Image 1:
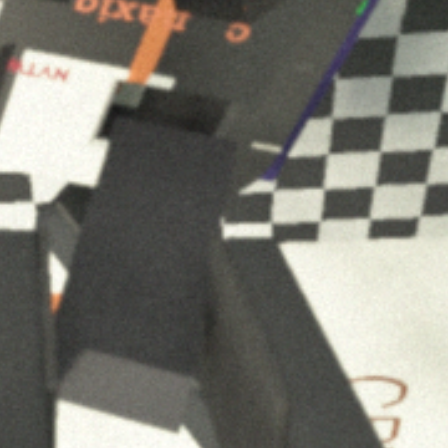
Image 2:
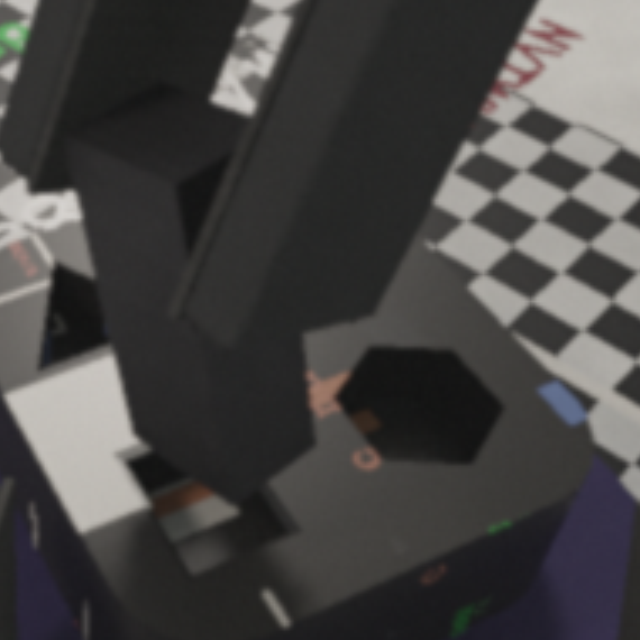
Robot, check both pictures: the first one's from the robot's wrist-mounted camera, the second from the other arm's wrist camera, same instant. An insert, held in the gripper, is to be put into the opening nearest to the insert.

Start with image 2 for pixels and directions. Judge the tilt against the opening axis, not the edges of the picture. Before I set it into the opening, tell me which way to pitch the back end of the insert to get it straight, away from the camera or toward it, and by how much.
Toward the camera by 10°

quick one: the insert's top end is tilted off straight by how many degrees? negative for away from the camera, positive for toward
-10°
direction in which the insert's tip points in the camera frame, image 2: [0.20, 0.79, 0.57]
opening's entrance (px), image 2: [204, 491]
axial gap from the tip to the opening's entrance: 0.91 cm

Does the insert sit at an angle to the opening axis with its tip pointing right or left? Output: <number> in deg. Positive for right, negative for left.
12
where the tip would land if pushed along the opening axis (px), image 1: [166, 117]

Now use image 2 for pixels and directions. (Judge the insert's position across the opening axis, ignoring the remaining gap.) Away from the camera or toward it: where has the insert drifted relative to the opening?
Away from it

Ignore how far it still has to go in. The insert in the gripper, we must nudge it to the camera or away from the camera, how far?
To the camera, 0.9 mm.
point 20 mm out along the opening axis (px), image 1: [175, 222]
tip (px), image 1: [171, 159]
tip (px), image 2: [221, 440]
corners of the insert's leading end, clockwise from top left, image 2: [132, 435], [212, 381], [316, 445], [232, 508]
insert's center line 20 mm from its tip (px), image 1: [145, 262]
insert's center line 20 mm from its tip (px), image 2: [196, 299]
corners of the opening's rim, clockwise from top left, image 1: [119, 83], [232, 105], [202, 163], [94, 143]
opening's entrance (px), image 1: [162, 124]
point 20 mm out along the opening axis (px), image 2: [215, 384]

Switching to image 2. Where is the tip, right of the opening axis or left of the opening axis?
right

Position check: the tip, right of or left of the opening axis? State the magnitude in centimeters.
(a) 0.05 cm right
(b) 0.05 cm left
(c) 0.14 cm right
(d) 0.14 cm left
c

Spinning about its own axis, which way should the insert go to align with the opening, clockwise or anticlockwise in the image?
It should go clockwise.

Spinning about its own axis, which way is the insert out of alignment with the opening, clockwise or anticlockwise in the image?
It's out anticlockwise.
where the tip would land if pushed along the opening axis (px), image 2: [216, 486]

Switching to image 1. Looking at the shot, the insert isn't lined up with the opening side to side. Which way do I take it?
Left

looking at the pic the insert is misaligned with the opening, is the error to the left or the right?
to the right
